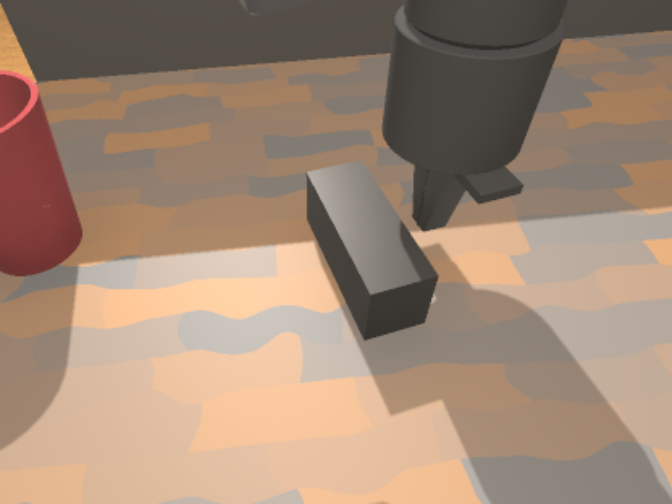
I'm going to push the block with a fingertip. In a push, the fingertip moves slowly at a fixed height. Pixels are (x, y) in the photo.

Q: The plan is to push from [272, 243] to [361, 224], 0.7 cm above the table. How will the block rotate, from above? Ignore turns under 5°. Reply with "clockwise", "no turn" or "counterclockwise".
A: clockwise
